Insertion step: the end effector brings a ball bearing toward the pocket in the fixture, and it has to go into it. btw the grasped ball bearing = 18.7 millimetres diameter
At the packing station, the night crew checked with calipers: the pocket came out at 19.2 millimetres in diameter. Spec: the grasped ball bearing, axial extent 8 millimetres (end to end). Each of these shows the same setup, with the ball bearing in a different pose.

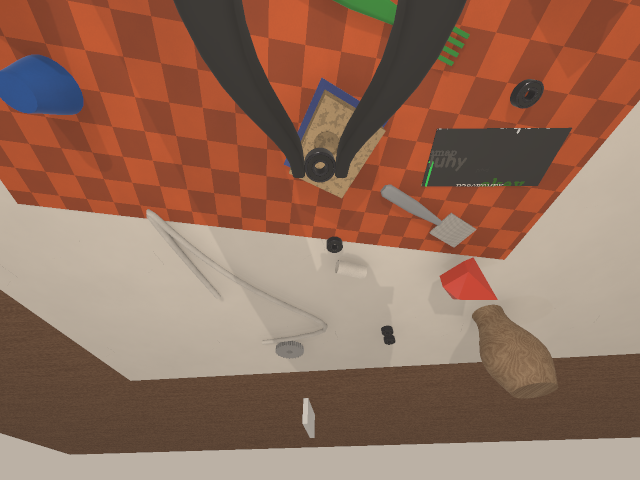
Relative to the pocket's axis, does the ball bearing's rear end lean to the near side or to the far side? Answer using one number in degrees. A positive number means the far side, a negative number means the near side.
0

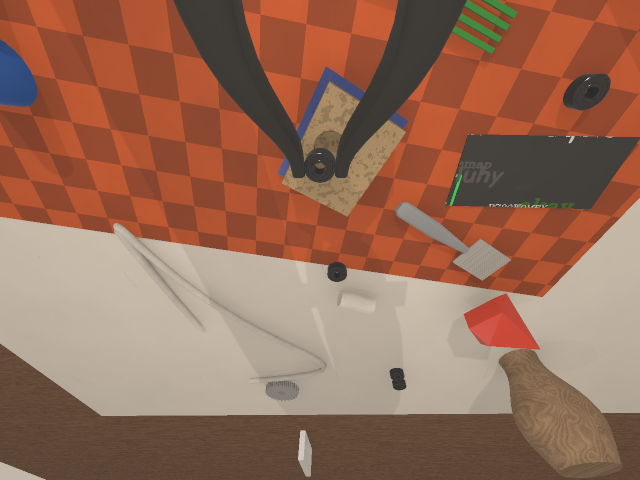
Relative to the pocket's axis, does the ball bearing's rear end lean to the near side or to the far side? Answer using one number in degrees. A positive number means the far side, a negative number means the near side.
7

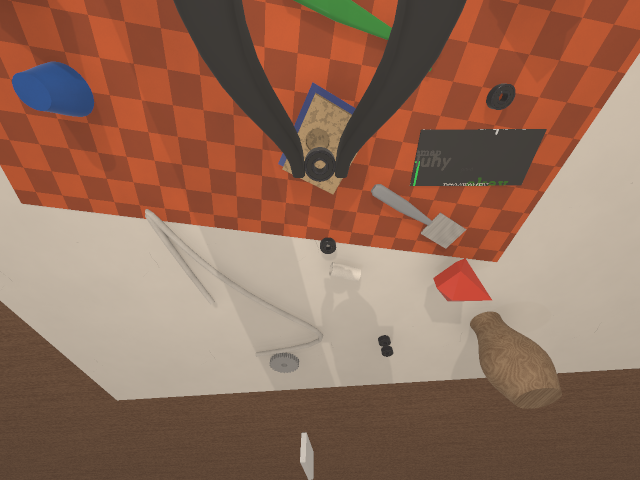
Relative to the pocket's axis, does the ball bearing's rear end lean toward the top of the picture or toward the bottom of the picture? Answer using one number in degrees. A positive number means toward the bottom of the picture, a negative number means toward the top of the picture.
0

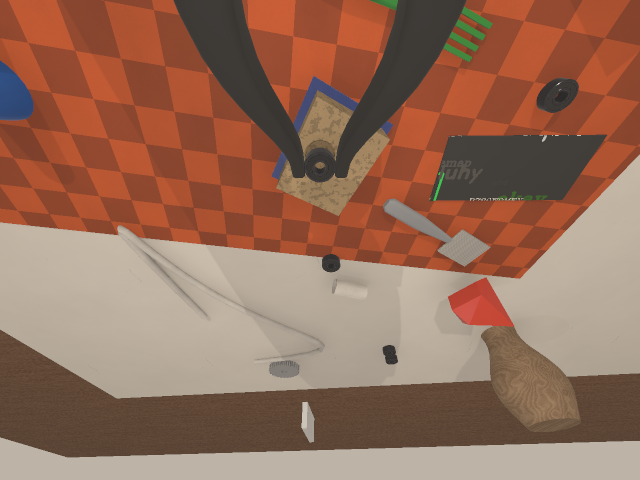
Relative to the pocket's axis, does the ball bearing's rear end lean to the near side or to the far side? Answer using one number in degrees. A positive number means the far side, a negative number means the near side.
0

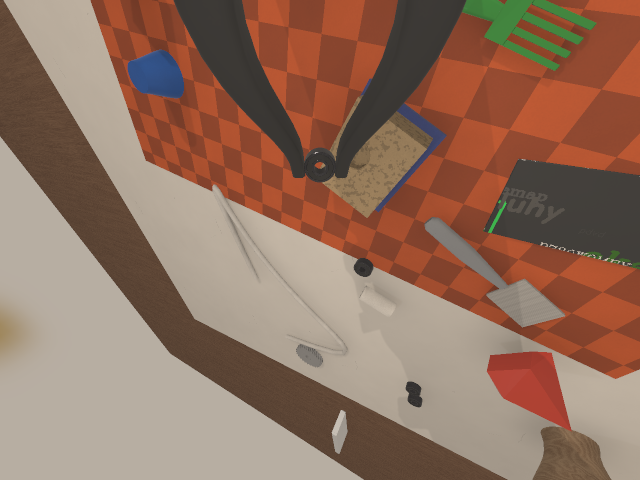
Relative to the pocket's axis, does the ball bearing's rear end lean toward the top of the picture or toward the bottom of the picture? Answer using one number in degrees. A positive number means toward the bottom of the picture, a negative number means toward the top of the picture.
1

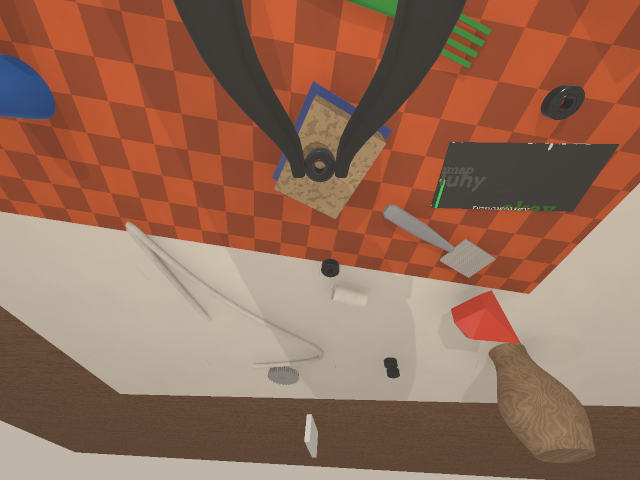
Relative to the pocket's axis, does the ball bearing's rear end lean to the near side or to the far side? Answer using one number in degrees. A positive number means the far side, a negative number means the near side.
0

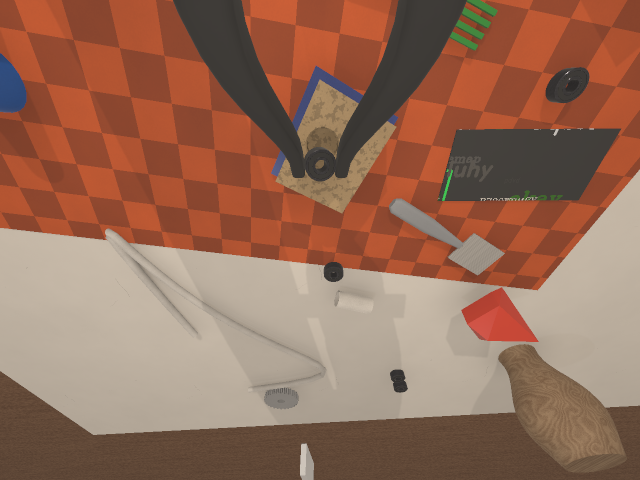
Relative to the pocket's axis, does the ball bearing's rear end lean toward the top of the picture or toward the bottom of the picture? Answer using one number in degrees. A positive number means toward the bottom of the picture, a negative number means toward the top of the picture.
-1

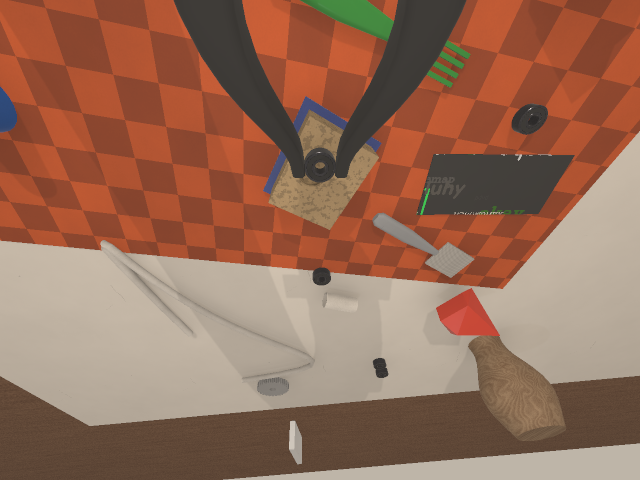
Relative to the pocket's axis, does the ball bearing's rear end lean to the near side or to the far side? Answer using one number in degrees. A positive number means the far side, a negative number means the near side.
3
